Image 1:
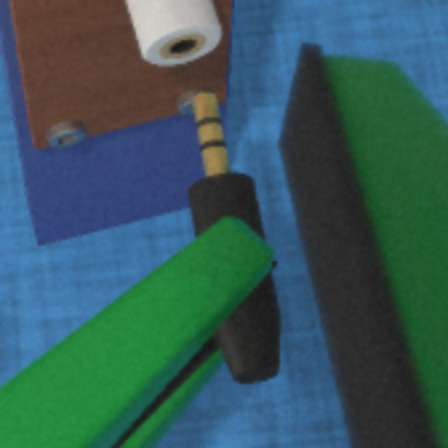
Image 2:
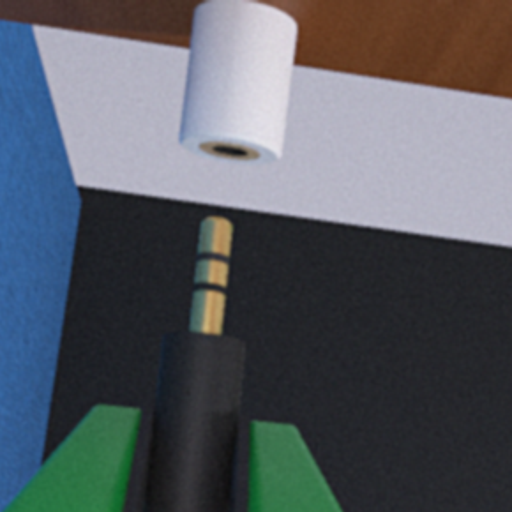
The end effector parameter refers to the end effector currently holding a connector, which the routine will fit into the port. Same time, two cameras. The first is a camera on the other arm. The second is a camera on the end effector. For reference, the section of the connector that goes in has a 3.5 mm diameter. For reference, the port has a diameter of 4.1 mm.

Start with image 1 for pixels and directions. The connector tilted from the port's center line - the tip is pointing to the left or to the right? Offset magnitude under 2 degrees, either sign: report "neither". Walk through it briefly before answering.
Tip at (203, 95)
30 mm back along its center line: (241, 297)
If it were straight, that would be at (265, 293)
The difference has a component of 23.7 px to the left
At about 7.56 px/mm, that's 23.7 / 7.56 = 3.1 mm
Its tail end leans asin(3.1 / 30) = 6° that way, so its tip points to the right
So: Right

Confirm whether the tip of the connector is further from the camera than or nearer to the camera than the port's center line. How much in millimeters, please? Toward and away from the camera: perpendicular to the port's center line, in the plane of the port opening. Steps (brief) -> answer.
Image 1: tip at (203, 95), port at (183, 46)
Image 2: tip at (217, 220), port at (229, 150)
Let g be the gap along the axis, d the offset away from image 1's camera, and s the offset to the right in image 1
s ≈ 0.7 mm
In image 1 it looks 7.4 mm out along the axis: 0.9 g + 0.43 d = 7.4
In image 2 it looks -0.4 mm across the axis (right is positive): -0.99 d + 0.16 s = -0.4
Solving: g = 8.0 mm, d = 0.5 mm
So: Further, 0.5 mm

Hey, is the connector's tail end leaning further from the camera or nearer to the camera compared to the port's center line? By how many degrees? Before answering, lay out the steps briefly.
Tip at (203, 95)
30 mm back along its center line: (241, 297)
If it were straight, that would be at (265, 293)
The difference has a component of 2.3 px nearer to the camera
At about 2.34 px/mm, that's 2.3 / 2.34 = 1.0 mm
Its tail end leans asin(1.0 / 30) = 2° that way, so its tip points further from the camera
So: Nearer, 2 degrees

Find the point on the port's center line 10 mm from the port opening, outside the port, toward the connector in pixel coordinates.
(202, 108)

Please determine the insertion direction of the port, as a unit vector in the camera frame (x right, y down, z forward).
[-0.25, -0.85, 0.45]

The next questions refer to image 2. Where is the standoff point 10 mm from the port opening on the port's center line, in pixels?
(219, 237)

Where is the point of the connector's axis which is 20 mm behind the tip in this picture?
(198, 393)

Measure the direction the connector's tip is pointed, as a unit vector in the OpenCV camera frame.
[0.09, -0.99, 0.15]

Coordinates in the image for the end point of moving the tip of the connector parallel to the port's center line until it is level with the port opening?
(225, 152)

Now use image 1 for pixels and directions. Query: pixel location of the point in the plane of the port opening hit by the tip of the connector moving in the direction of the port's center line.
(188, 46)

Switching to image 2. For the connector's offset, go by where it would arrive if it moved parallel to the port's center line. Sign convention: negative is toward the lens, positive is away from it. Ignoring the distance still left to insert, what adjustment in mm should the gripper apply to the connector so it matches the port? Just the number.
-0.7

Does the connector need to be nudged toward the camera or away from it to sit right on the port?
Toward it
